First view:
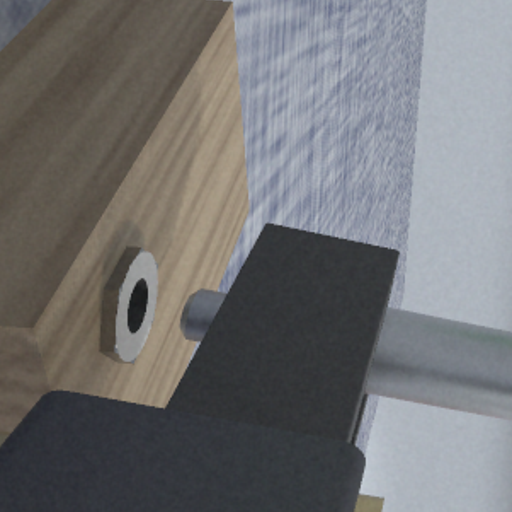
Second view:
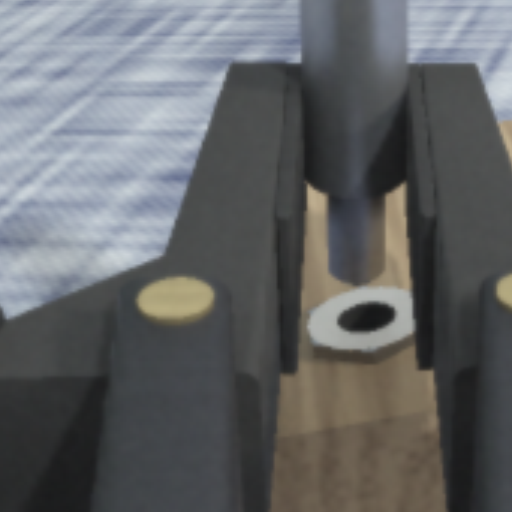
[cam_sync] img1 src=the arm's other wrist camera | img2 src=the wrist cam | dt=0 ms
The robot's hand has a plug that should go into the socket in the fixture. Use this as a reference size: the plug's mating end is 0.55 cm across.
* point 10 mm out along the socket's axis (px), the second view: [352, 228]

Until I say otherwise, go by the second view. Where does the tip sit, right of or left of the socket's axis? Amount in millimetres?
left, 0.3 mm

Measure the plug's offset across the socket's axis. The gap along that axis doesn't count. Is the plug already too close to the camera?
Yes

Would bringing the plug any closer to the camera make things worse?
Yes
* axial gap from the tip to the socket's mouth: 5.4 mm
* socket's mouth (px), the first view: [137, 305]
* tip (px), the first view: [186, 312]
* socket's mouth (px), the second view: [366, 317]
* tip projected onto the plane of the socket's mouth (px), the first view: [134, 309]
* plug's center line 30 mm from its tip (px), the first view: [459, 365]
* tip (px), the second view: [356, 274]

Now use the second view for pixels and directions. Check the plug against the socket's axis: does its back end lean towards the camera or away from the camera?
towards
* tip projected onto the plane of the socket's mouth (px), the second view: [364, 322]
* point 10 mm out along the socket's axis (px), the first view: [232, 311]

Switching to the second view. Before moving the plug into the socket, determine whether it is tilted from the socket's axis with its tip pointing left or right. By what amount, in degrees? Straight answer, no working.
left, 7.2 degrees

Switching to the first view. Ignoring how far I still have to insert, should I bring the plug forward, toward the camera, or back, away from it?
I should bring it back.
